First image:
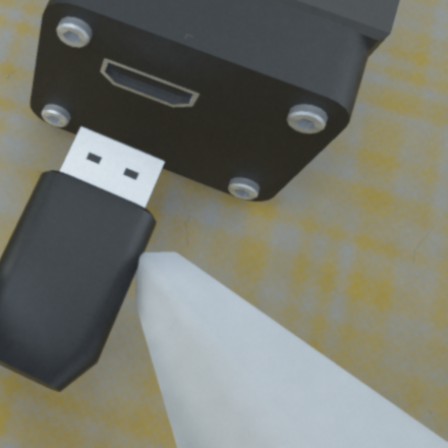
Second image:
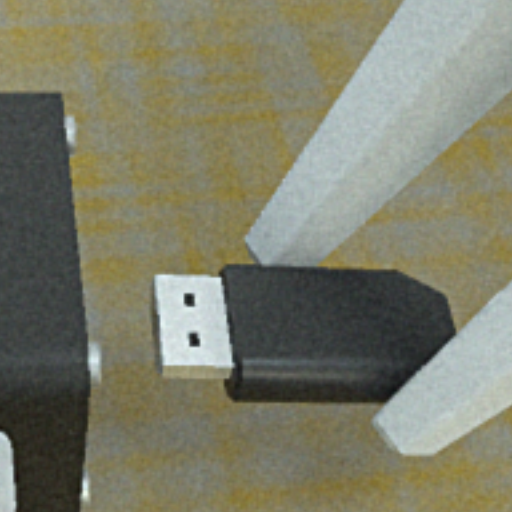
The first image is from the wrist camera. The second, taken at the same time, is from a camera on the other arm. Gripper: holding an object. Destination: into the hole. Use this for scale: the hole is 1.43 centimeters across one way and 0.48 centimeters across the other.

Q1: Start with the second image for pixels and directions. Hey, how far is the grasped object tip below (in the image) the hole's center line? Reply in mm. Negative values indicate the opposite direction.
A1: 2.1
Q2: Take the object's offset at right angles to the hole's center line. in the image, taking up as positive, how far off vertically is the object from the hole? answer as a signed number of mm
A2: -2.1 mm
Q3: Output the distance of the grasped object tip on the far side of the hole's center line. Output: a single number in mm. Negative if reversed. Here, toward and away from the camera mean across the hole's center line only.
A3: 2.6
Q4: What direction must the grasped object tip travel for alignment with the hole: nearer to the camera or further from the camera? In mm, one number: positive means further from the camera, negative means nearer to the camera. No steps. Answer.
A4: -2.6
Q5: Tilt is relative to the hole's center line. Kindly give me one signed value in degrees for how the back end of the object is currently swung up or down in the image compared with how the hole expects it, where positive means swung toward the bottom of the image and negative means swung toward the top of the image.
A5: +4°
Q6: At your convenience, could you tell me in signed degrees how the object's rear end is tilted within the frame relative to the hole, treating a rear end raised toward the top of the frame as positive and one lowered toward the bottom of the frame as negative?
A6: -4°
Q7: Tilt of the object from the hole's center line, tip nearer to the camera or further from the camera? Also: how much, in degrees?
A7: Nearer, 1 degree
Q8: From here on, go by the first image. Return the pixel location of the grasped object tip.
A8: [120, 148]
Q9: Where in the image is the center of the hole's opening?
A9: [147, 85]
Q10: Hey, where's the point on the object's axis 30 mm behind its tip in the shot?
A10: [43, 318]
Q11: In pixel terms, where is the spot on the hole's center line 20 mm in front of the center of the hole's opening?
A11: [104, 192]
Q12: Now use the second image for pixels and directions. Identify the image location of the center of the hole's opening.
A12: [73, 314]
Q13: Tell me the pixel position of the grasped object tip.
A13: [155, 329]
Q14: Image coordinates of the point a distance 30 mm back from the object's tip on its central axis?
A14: [383, 335]
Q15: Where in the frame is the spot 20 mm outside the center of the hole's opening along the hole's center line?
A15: [234, 309]
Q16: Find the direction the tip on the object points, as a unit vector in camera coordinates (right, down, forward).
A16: [-0.98, -0.02, -0.17]
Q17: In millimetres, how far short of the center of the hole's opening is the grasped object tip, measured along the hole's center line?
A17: 10.3 mm
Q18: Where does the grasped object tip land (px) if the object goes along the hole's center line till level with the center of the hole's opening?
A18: [72, 332]
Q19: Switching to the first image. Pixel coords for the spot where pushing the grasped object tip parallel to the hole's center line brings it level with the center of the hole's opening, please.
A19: [142, 96]
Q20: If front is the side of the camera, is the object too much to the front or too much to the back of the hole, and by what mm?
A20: Too much to the back, 3.3 mm.
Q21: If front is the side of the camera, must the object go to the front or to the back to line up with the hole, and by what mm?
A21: To the front, 3.3 mm.
